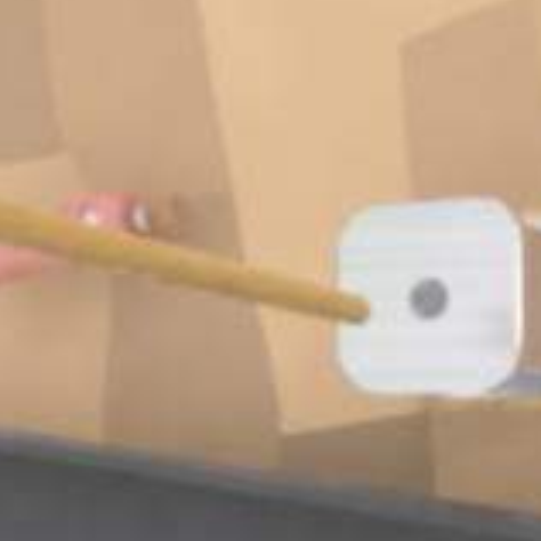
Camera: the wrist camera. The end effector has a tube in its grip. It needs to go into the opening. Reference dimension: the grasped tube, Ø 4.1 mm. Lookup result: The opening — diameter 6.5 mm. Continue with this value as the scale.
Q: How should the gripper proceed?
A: Tilt the tube's tail end 3° toward the bottom of the picture, pivoting on its tip. Move the tube 3 mm toward the top of the picture and 2 mm away from the viewer. Then guide it straight in.
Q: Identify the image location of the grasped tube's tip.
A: [357, 310]
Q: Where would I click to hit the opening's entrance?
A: [428, 298]
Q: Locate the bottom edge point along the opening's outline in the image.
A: [425, 320]
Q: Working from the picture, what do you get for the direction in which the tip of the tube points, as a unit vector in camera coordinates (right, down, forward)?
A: [0.44, 0.02, 0.90]
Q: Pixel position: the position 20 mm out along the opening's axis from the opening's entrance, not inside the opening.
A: [368, 288]
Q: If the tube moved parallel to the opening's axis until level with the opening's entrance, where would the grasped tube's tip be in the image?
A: [436, 321]
